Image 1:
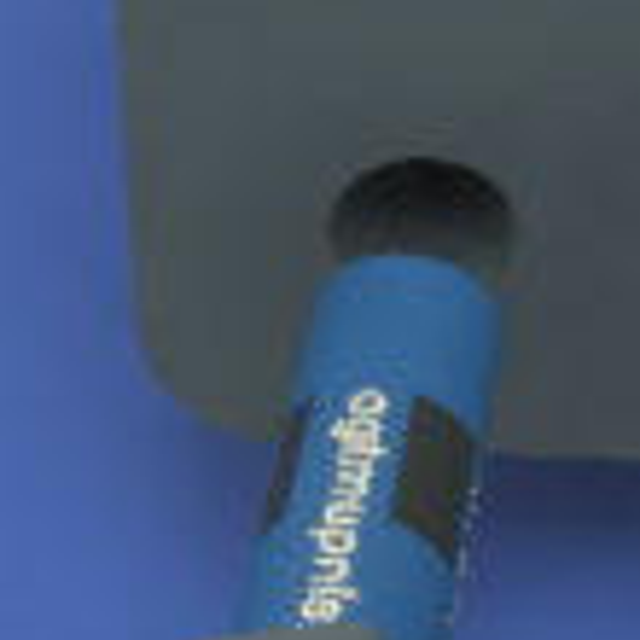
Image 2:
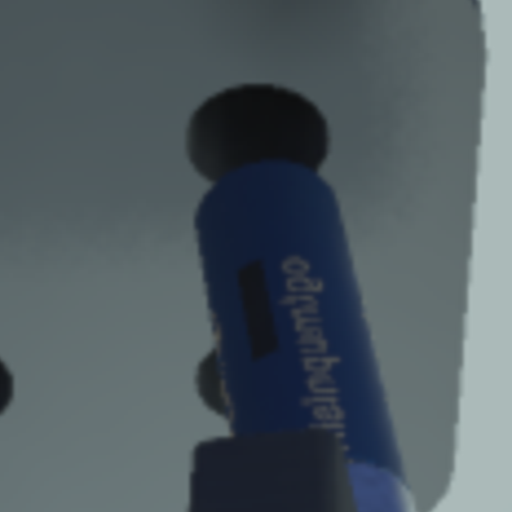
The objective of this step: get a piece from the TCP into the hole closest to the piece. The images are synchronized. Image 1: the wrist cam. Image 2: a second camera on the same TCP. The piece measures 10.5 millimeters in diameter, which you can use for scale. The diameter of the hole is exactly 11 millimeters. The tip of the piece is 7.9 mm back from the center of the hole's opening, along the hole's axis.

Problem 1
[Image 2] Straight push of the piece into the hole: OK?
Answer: No. Swing the piece's tail end 7.1° to the left, pivoting on its tip. Shift the piece 1 mm to the left. Then push it straight in.
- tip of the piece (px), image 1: (409, 321)
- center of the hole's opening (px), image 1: (423, 233)
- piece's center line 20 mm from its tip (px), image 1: (349, 596)
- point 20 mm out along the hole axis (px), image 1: (414, 485)
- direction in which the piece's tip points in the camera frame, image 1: [0.17, -0.69, 0.71]
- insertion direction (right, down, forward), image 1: [0.05, -0.68, 0.73]
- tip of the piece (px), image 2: (266, 214)
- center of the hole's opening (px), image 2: (257, 140)
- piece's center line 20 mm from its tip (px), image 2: (307, 410)
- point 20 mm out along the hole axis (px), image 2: (259, 329)
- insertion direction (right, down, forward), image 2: [-0.02, -0.67, 0.74]
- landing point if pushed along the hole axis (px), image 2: (264, 144)
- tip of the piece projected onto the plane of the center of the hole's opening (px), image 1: (413, 228)
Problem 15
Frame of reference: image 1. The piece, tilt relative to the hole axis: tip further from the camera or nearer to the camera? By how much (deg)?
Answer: nearer, 1.5°
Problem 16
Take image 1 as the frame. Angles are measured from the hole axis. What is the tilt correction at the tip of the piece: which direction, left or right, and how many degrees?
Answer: Left, 7.1°
